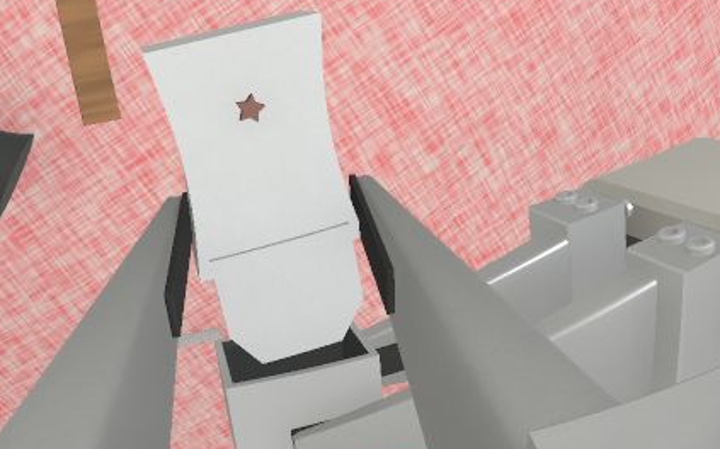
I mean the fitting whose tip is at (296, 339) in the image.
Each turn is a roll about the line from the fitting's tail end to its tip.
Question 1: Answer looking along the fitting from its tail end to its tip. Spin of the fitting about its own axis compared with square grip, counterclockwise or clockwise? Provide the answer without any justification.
counterclockwise
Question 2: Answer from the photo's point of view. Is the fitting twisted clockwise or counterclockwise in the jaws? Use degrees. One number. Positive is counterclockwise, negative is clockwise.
+10
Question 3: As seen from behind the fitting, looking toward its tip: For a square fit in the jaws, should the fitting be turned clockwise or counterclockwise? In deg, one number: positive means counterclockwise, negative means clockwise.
-10
